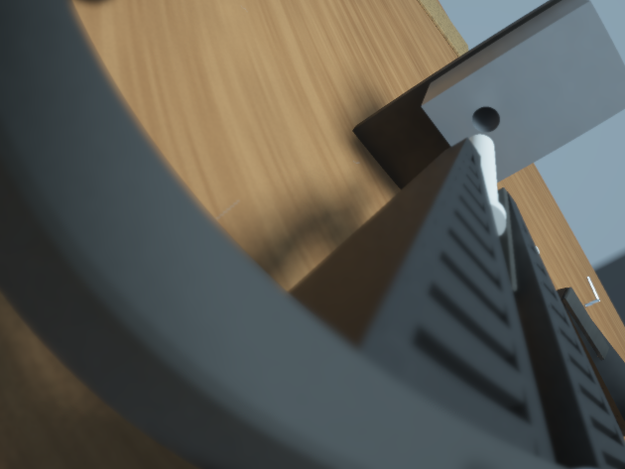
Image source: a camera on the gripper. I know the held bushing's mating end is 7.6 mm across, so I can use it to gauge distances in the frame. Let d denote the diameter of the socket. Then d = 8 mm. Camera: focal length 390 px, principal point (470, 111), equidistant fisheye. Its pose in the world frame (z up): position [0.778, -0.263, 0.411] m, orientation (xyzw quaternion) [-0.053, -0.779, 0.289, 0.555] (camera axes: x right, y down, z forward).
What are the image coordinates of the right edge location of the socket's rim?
(500, 119)
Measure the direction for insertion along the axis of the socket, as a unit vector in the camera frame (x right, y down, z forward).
[0.02, -0.36, 0.93]
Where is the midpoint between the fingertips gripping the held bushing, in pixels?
(481, 177)
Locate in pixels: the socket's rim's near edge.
(485, 106)
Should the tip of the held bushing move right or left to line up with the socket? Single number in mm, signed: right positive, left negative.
1.9
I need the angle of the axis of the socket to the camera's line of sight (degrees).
22
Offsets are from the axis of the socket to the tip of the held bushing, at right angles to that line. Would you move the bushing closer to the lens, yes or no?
Yes
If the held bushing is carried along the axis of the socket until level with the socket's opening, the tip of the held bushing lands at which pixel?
(479, 132)
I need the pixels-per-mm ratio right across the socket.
3.5
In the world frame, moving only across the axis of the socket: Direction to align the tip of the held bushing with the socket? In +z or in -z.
+z
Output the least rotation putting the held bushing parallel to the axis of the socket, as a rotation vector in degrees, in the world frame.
[0, 0, 0]
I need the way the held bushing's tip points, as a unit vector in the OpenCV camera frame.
[0.02, -0.36, 0.93]
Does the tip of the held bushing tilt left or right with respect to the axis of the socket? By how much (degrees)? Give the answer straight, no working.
0°
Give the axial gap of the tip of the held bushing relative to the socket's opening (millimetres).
9.8
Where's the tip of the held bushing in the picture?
(479, 147)
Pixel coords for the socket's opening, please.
(486, 119)
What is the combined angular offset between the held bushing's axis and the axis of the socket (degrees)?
0
